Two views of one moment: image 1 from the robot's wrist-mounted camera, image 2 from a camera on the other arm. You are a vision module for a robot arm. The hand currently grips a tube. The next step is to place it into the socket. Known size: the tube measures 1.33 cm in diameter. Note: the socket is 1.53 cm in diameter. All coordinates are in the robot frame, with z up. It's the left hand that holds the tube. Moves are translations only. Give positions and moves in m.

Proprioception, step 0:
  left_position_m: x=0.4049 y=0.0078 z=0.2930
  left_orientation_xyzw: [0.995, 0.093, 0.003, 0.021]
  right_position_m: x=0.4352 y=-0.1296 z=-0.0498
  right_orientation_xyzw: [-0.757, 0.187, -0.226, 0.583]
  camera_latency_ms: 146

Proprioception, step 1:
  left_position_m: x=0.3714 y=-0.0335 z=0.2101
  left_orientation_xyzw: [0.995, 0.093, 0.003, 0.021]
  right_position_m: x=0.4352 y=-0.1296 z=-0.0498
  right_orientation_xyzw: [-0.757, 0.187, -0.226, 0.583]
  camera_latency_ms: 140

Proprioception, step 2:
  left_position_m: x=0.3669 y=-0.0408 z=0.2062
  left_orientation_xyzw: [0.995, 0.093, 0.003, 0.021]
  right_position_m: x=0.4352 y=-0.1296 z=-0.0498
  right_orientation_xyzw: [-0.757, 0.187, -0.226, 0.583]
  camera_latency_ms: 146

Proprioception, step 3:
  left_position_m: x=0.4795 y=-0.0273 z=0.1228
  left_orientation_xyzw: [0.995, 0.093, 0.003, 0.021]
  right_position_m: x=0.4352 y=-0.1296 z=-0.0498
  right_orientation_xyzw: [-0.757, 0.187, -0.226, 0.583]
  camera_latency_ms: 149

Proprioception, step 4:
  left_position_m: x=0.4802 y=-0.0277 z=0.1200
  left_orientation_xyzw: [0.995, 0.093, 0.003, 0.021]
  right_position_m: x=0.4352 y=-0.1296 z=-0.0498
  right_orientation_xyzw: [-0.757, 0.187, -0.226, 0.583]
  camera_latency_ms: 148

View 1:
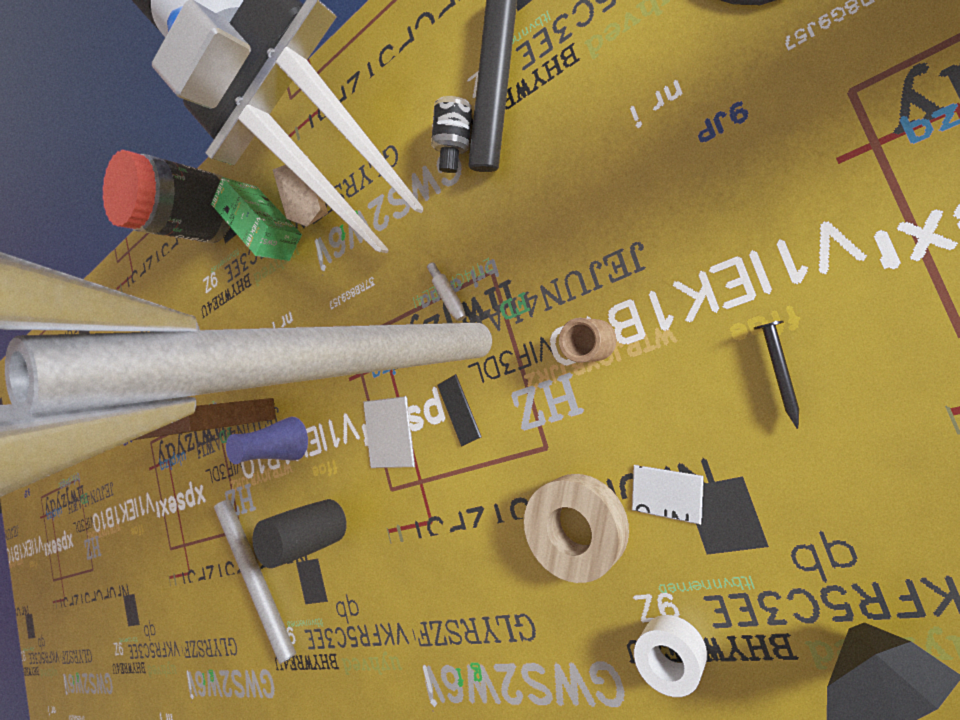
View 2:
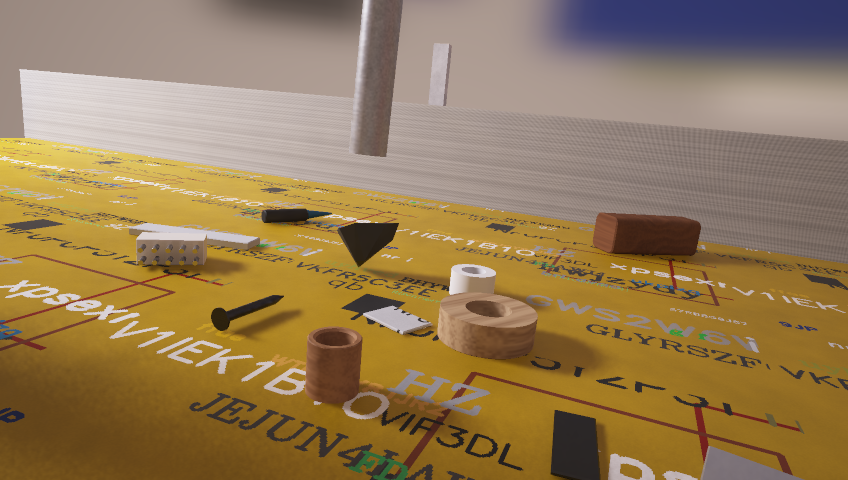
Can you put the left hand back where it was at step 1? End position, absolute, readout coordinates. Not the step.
x=0.3714 y=-0.0335 z=0.2101

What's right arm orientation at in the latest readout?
[-0.757, 0.187, -0.226, 0.583]

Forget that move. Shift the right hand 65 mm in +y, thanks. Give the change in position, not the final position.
x=0.0000 y=0.0650 z=0.0000
